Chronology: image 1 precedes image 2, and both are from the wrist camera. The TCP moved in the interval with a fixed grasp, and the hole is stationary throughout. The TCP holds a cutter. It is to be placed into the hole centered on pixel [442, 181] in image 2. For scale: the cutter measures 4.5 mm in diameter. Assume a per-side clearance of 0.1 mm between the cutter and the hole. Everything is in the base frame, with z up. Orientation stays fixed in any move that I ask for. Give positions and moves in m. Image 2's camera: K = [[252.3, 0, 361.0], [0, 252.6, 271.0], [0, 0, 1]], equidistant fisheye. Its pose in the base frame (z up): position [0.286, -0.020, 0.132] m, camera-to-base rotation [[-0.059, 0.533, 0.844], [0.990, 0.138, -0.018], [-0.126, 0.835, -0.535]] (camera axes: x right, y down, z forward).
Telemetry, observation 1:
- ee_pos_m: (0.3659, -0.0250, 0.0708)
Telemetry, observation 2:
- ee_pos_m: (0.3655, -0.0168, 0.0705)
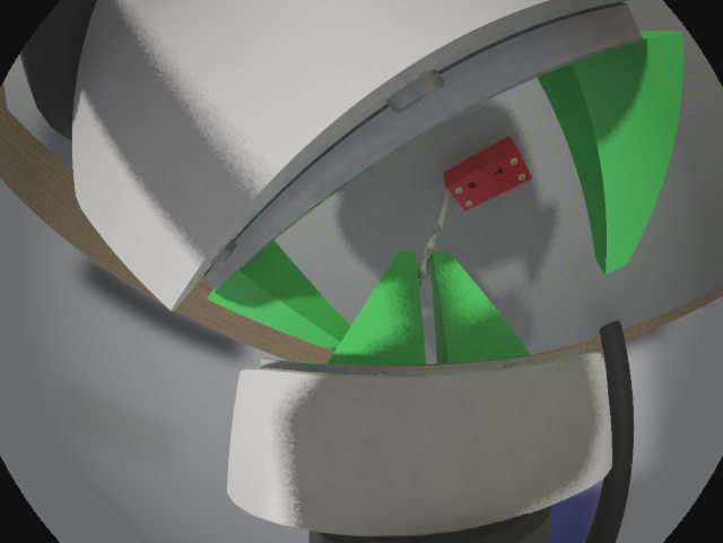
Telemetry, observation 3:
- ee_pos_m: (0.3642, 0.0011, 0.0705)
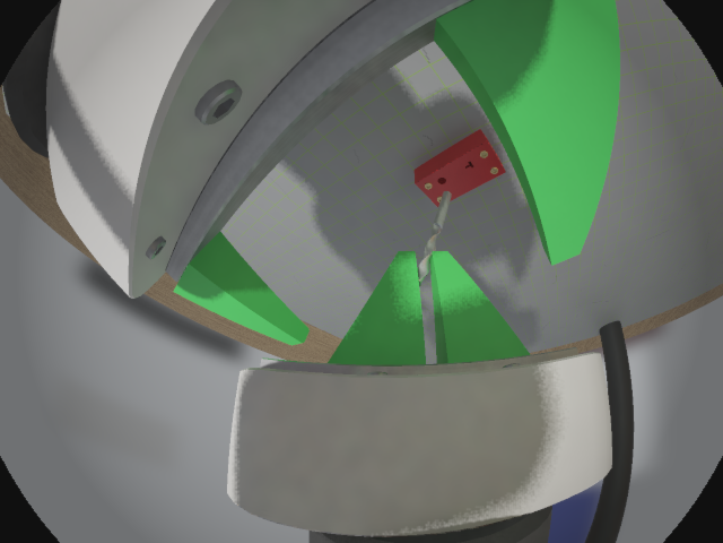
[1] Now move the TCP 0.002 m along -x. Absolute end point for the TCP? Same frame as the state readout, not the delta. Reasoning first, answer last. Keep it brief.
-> Now at (0.3642, 0.0011, 0.0705)
Move by (-0.0020, 0.0000, 0.0000)
x: 0.3642 - 0.0020 = 0.3622
y: 0.0011 + 0.0000 = 0.0011
z: 0.0705 + 0.0000 = 0.0705
Final answer: (0.3622, 0.0011, 0.0705)

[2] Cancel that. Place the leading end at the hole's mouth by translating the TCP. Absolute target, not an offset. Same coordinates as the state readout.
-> (0.3697, 0.0019, 0.0520)

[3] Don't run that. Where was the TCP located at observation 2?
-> (0.3655, -0.0168, 0.0705)
